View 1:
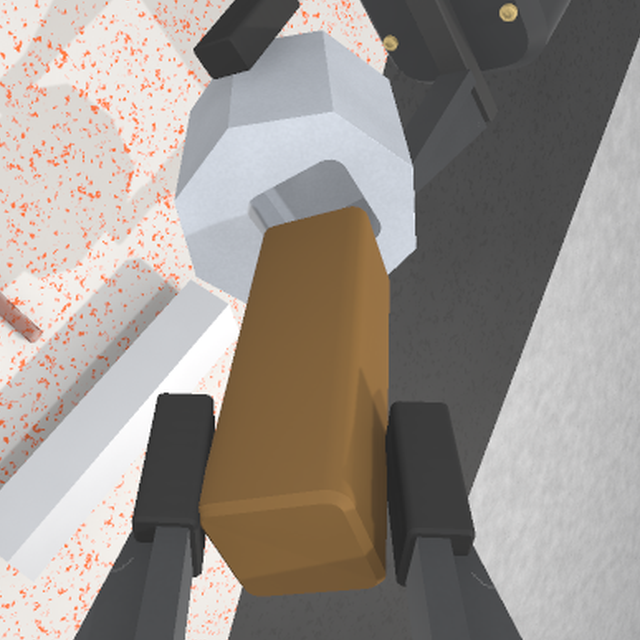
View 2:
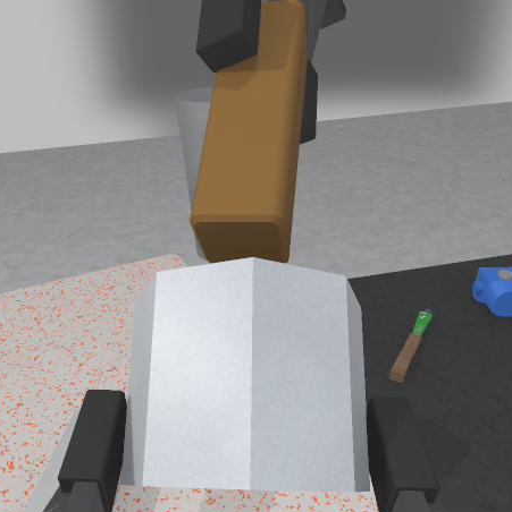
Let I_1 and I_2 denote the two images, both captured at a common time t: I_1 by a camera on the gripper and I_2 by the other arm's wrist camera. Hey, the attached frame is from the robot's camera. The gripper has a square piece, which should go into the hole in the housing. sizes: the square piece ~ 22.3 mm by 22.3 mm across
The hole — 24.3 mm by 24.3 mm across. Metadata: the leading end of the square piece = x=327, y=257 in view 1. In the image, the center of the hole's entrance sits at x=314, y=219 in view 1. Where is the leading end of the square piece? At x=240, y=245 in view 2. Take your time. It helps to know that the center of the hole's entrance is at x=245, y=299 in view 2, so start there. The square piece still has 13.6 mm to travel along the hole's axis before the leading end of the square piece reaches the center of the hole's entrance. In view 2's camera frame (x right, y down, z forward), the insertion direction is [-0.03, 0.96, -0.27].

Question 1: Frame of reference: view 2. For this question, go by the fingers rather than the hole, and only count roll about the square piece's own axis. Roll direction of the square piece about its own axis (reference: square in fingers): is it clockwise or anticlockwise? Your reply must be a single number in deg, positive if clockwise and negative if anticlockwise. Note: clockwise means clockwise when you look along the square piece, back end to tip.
-22

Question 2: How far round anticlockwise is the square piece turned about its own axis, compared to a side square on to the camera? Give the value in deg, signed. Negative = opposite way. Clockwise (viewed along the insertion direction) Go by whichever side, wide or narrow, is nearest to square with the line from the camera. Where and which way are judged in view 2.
-13

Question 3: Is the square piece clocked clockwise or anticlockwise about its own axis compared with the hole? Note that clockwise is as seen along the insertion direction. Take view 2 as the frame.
clockwise

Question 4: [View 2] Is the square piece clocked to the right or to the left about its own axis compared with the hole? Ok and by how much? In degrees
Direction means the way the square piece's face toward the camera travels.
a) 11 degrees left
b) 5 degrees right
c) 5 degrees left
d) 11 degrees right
a

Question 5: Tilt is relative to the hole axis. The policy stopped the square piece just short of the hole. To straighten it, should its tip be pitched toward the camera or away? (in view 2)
Its tip should be pitched away from the camera.

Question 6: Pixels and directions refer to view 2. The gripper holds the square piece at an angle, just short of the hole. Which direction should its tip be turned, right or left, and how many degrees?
Right, 6 degrees

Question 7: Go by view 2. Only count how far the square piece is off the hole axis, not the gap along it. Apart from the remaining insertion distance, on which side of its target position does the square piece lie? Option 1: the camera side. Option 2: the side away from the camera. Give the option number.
1

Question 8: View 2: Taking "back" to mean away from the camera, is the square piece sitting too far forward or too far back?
too far forward
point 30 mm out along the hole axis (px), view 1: x=321, y=306
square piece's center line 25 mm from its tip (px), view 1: x=317, y=333
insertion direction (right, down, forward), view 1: [0.02, -0.68, 0.74]
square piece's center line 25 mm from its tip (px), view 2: x=251, y=164
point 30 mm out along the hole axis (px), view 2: x=247, y=190
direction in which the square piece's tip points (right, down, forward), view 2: [-0.12, 0.93, -0.35]
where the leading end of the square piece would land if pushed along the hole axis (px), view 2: x=239, y=297
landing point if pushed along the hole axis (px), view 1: x=324, y=220

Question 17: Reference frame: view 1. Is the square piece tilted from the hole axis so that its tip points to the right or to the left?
right

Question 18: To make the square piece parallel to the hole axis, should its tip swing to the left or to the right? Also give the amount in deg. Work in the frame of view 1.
7 degrees left
